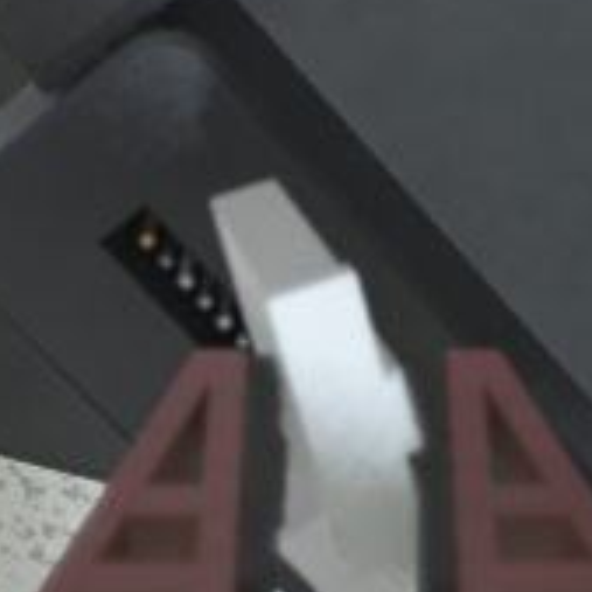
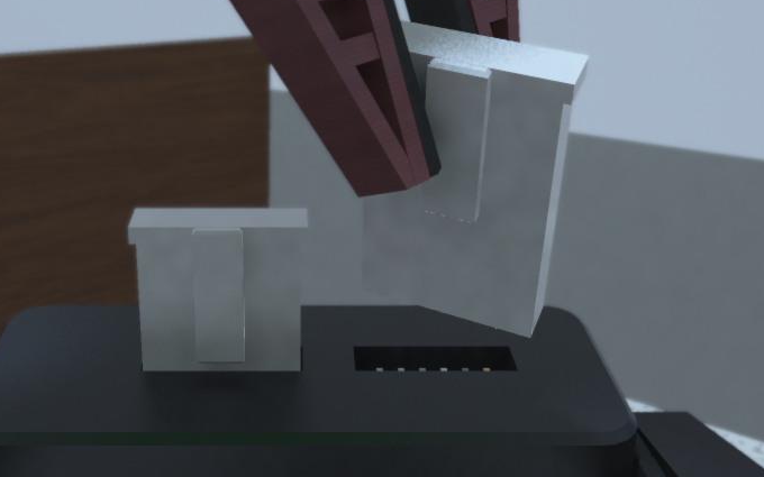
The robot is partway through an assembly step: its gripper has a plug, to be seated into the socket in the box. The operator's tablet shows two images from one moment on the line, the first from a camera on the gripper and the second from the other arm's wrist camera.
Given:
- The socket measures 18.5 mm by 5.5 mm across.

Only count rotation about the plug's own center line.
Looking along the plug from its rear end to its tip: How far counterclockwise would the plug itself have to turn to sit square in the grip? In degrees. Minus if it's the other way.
-15
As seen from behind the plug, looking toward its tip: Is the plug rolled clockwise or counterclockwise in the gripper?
Counterclockwise
